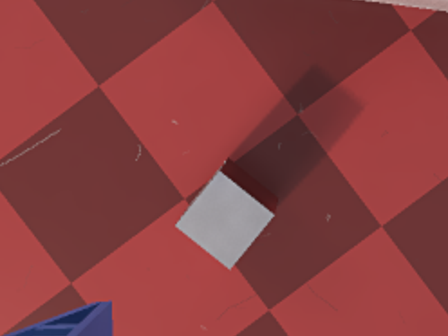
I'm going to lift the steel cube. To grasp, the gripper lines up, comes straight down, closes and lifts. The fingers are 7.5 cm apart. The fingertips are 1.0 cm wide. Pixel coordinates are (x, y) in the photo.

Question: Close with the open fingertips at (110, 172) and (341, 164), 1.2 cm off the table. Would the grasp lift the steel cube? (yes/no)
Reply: no
